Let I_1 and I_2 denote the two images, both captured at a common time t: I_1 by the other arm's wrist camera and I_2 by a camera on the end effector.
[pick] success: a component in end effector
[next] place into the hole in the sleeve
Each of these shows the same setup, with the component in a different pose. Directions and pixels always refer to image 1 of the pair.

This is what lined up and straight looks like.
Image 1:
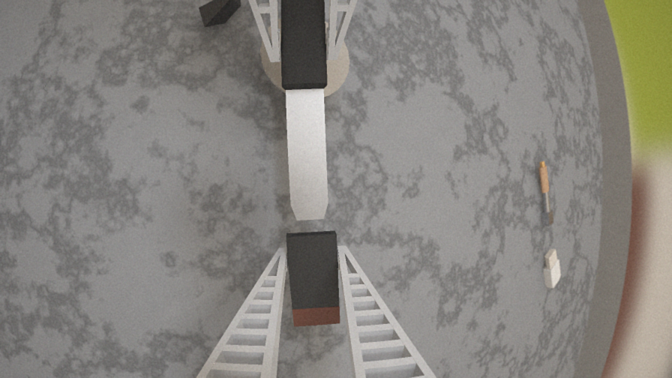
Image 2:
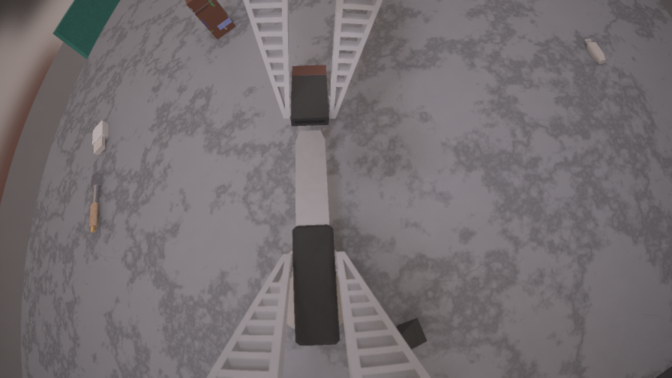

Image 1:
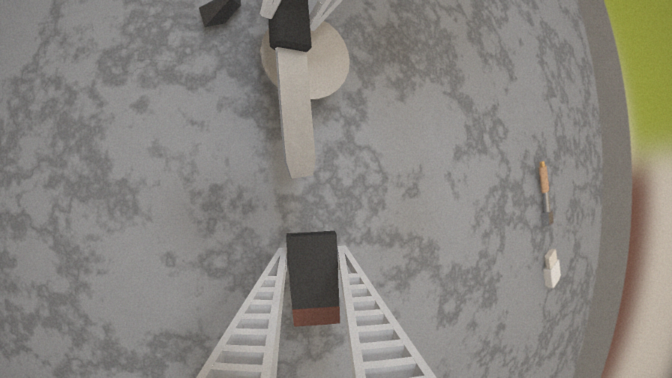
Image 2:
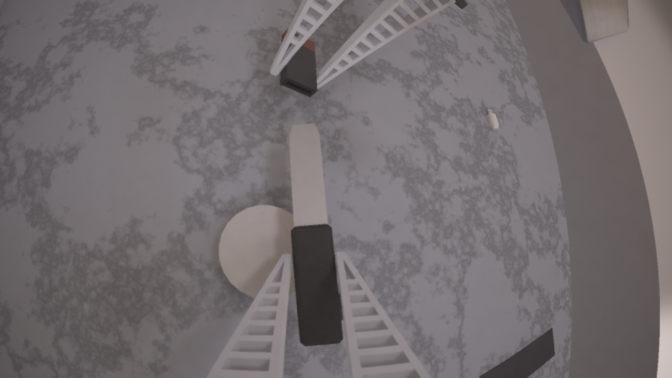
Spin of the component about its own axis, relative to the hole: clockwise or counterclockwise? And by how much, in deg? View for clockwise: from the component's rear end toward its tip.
Counterclockwise, 39°
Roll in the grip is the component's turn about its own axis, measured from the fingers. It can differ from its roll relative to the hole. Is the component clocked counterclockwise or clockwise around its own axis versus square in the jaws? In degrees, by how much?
0°
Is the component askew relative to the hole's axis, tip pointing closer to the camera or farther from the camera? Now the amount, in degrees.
Closer, 1°
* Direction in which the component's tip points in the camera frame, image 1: [0.09, 0.99, 0.10]
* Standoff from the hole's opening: 28 mm

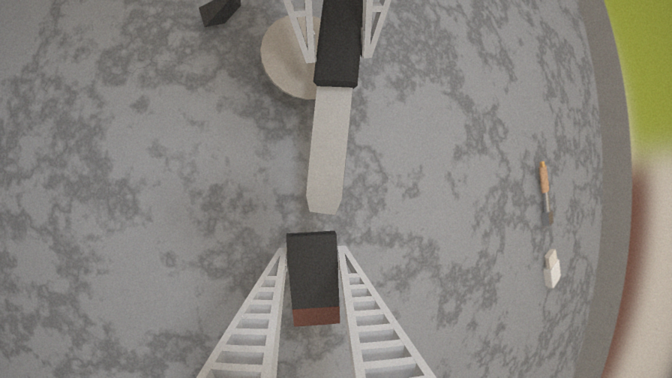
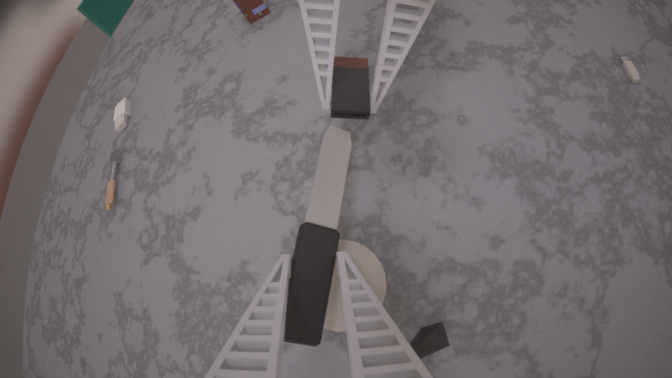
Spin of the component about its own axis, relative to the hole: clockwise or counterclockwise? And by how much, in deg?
Clockwise, 19°
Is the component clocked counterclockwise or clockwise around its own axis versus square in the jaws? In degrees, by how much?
Clockwise, 19°
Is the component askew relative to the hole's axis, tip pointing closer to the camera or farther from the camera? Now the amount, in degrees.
Closer, 2°
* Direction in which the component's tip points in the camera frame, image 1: [-0.10, 0.99, 0.07]
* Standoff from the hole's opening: 10 mm

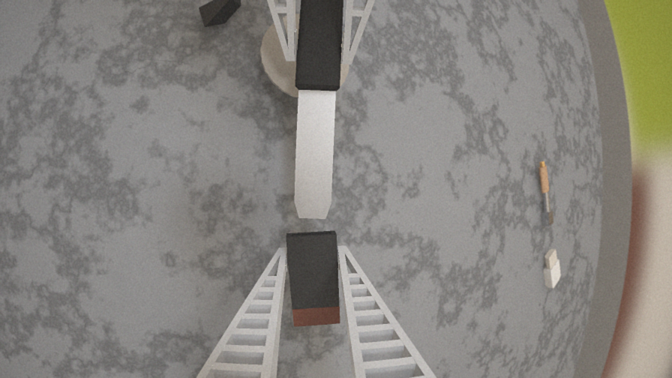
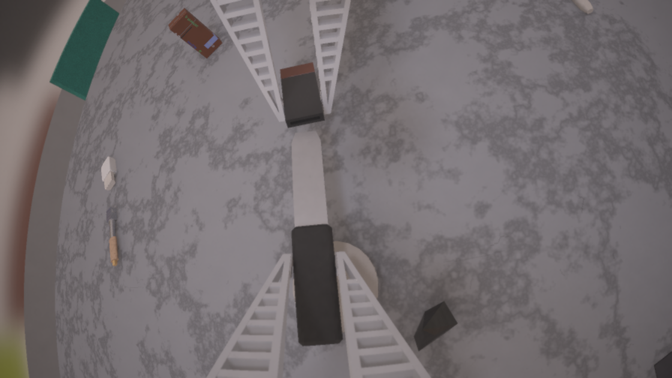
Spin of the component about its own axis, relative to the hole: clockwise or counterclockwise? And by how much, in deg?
Clockwise, 3°
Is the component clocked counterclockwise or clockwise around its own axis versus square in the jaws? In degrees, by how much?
Counterclockwise, 4°
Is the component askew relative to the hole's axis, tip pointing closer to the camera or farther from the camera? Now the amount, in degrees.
0°
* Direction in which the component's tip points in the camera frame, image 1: [-0.04, 0.99, 0.11]
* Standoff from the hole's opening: 7 mm

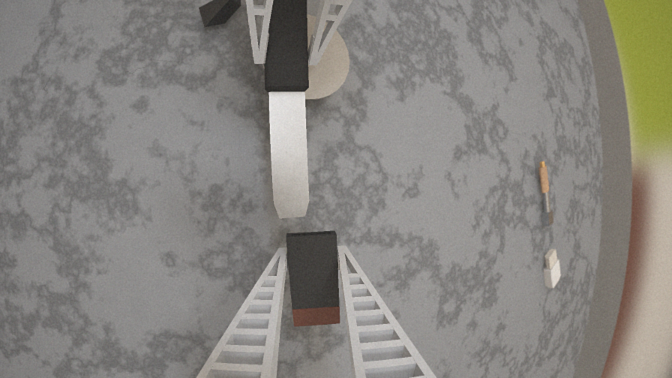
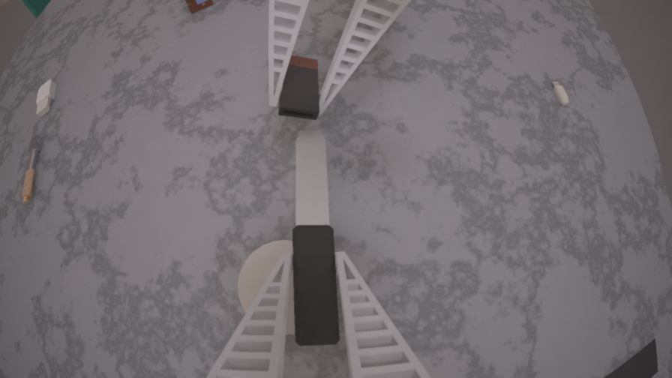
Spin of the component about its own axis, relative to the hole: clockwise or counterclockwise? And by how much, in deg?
Counterclockwise, 11°
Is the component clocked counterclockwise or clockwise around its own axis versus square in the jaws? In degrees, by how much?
Clockwise, 5°
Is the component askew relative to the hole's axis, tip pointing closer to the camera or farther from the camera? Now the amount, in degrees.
0°
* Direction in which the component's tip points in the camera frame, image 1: [0.04, 0.99, 0.12]
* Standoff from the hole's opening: 8 mm
